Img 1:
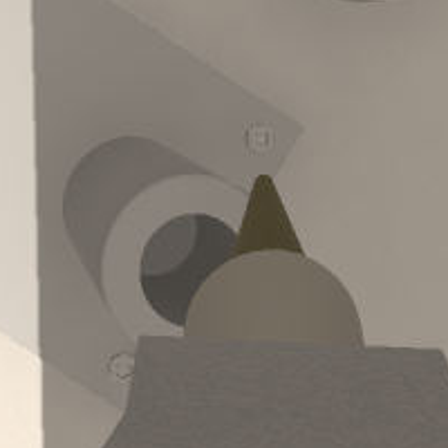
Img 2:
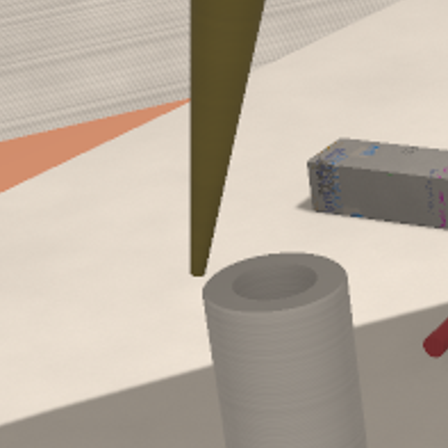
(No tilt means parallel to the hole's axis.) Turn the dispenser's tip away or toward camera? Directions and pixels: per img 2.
toward

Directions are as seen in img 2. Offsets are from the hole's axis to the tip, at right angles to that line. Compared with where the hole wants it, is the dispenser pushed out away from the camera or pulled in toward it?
Pushed out

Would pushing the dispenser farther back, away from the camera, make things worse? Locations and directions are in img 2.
Yes

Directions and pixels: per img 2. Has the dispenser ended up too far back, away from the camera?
Yes

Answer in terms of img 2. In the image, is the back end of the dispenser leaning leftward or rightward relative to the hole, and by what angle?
Rightward, 13°

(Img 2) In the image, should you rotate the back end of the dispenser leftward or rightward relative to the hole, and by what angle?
Leftward, 13°

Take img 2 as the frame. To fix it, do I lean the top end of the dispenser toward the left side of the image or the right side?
Left side

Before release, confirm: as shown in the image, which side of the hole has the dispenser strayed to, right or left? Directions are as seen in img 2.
Left

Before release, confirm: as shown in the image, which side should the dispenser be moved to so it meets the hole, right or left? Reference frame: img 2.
Right

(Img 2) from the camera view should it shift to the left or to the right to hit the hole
to the right
